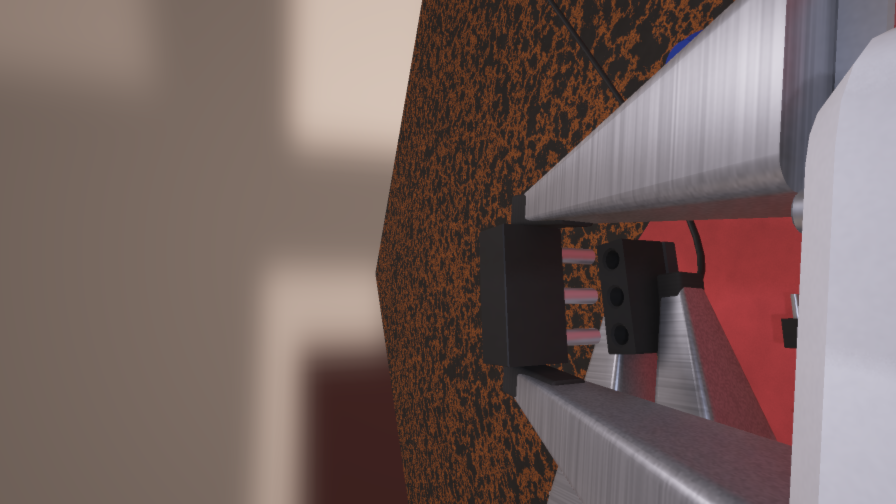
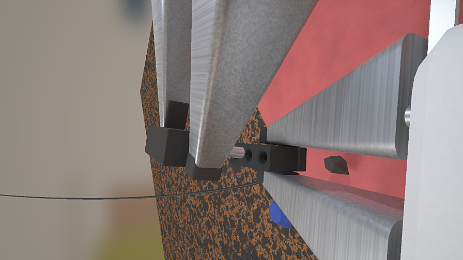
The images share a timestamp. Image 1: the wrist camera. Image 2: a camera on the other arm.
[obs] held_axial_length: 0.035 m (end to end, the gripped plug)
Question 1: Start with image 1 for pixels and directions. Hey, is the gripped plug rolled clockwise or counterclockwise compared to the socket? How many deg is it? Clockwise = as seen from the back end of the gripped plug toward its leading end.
Clockwise, 3°

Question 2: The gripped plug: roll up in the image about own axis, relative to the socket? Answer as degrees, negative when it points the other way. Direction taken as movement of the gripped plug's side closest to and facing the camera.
-3

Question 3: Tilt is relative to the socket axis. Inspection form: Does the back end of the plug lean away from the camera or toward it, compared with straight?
The back end leans 3° toward the camera.

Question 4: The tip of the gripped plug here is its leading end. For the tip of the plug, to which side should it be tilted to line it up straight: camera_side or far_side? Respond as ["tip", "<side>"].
["tip", "camera_side"]

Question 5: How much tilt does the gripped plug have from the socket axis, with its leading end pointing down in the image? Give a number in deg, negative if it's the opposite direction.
0

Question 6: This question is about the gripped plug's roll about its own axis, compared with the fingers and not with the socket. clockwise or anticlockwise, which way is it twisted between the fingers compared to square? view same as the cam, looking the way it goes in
anticlockwise

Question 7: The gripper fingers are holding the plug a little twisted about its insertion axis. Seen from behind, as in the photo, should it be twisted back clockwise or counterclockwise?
Clockwise

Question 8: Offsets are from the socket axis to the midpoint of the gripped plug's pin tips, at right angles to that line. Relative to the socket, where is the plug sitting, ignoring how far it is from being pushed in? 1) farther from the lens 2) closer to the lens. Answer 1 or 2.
2

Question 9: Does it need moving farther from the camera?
Yes.

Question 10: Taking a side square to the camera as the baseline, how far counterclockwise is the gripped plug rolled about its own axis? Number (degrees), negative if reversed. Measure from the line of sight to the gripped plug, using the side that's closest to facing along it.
4
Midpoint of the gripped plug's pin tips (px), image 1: (592, 296)
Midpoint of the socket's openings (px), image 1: (615, 296)
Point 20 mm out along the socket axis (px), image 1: (563, 296)
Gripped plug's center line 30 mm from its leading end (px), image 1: (509, 295)
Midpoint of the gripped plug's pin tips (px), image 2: (228, 149)
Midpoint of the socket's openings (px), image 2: (247, 155)
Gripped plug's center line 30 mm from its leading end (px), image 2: (167, 143)
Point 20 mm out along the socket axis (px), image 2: (212, 154)
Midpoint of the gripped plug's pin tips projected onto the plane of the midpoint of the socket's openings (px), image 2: (248, 150)
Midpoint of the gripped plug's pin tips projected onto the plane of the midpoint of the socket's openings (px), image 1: (621, 296)
